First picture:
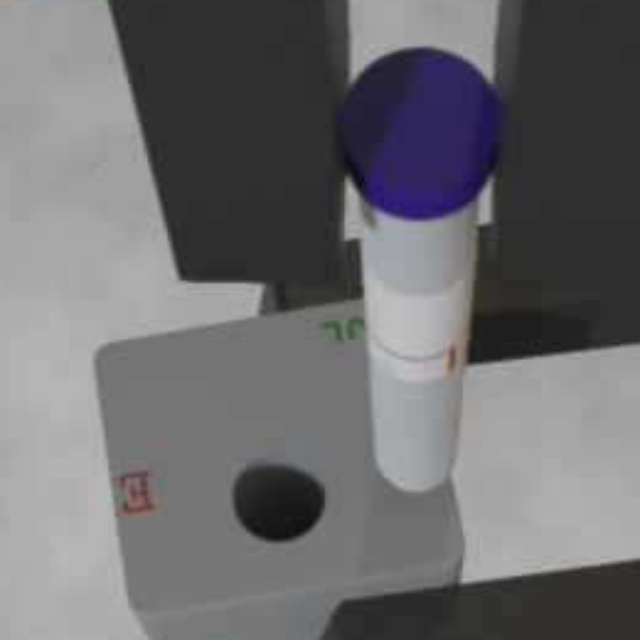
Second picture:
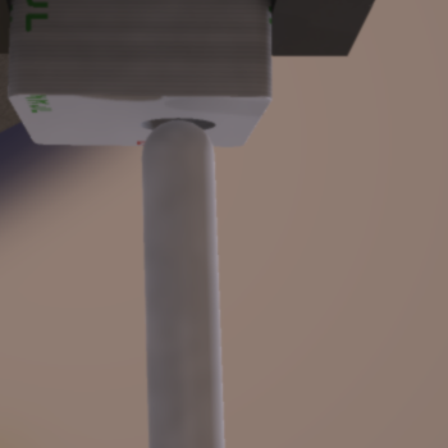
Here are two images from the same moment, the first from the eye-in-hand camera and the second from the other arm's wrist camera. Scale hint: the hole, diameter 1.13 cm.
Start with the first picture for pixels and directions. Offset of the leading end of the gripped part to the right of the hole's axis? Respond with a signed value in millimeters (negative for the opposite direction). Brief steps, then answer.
Leading end at (416, 460), hole at (278, 496)
Gap along the axis ≈ 2.6 mm
Pushed straight in, it lands at (416, 466)
Its miss has a component of 139.2 px to the right
Scale that way ≈ 8.37 px/mm
Offset = 139.2 / 8.37 = 16.6 mm
Answer: +16.6
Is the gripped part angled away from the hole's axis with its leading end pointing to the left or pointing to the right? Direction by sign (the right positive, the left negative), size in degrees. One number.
0
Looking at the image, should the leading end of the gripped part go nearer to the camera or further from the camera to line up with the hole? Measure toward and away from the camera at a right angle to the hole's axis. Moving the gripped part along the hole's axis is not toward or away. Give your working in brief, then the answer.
The first picture: leading end at (416, 460), hole at (278, 496)
The second picture: leading end at (176, 121), hole at (177, 125)
Let g be the gap along the axis, d the offset away from the first picture's camera, and s the offset to the right in the first picture
s ≈ 16.6 mm
In the first picture it looks 0.8 mm out along the axis: 0.28 g + 0.95 d - 0.12 s = 0.8
In the second picture it looks -0.5 mm out along the axis: 0.98 g - 0.02 d - 0.18 s = -0.5
Solving: g = 2.6 mm, d = 2.2 mm
Answer: Nearer
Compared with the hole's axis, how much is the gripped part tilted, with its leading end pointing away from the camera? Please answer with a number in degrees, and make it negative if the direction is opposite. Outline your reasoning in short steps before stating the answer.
If it were straight, the gripped part would be seen about 17° from end-on
It's seen about 15° from end-on
Its back end leans 17 - 15 = 2° nearer to the camera, so its leading end points further from the camera
Answer: +2
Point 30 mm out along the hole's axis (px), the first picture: (262, 420)
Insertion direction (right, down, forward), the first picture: [0.07, 0.32, 0.95]
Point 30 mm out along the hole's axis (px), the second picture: (176, 329)
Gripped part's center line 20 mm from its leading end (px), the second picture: (181, 272)
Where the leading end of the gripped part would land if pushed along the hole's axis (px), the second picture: (177, 102)
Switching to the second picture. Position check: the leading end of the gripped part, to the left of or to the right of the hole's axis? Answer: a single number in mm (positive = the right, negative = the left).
-0.1
